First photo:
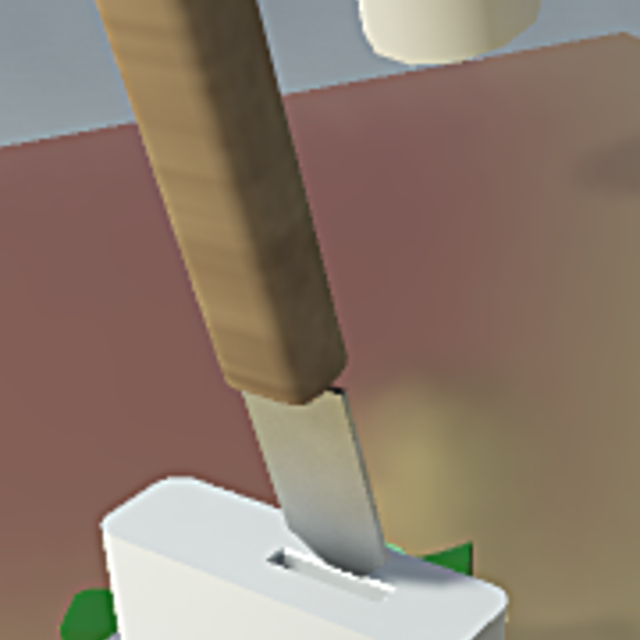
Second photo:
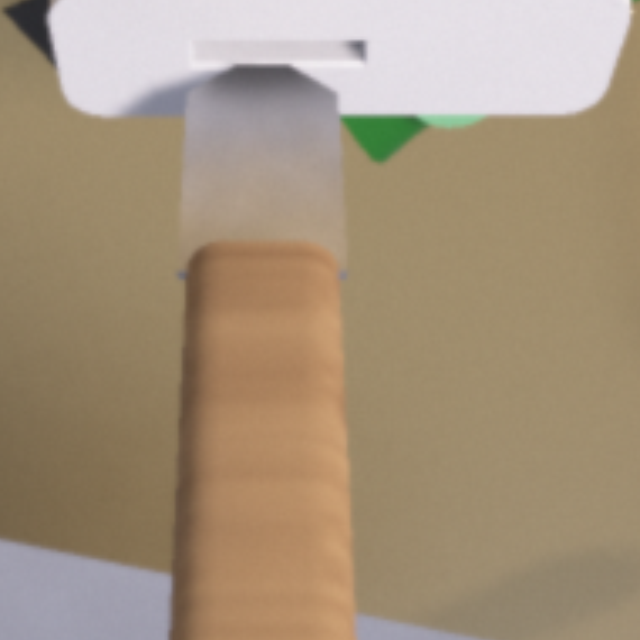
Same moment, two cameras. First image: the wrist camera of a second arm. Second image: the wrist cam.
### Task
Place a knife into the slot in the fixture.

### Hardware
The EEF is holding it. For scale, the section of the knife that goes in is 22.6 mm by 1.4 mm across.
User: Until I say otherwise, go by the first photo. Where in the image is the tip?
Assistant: (346, 571)

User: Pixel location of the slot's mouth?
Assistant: (329, 574)

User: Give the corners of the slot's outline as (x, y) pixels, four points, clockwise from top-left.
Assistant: (269, 559), (283, 549), (391, 589), (377, 600)

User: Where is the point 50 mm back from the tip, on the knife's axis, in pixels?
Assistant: (285, 366)

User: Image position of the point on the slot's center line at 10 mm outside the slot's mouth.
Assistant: (327, 529)

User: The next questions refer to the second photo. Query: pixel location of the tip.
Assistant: (262, 66)

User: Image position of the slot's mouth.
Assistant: (277, 54)

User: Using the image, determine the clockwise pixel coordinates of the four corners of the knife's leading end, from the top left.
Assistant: (236, 63), (288, 63), (288, 68), (236, 68)

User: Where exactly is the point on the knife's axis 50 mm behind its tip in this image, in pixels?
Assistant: (262, 286)

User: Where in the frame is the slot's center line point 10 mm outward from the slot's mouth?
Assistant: (278, 109)

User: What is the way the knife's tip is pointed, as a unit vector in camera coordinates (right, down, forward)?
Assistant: [0.00, -0.82, 0.57]

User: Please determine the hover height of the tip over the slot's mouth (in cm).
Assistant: 0.02 cm

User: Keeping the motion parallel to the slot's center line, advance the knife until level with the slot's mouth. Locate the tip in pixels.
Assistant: (262, 64)

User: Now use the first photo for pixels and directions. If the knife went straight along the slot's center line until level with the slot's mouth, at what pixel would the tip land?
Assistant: (346, 572)

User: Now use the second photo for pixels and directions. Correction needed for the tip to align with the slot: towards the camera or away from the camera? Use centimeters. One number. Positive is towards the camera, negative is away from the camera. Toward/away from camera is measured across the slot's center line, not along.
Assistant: +0.22

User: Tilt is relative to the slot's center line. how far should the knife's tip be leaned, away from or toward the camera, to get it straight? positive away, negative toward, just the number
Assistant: -17°

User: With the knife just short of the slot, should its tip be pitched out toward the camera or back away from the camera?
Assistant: Out toward the camera

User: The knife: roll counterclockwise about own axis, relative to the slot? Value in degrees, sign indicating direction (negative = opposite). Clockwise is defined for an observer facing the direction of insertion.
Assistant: 0

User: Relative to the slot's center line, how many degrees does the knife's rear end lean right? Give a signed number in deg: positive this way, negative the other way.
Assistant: 0

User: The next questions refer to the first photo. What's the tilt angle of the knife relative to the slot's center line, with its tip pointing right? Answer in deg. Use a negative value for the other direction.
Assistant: +10

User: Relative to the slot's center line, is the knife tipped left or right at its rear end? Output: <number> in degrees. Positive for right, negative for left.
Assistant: -10
